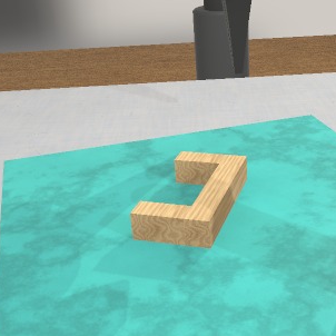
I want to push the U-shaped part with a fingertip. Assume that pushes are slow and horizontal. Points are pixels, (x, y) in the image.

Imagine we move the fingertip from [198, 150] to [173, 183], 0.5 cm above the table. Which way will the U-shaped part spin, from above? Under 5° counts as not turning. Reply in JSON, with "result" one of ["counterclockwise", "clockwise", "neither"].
{"result": "counterclockwise"}
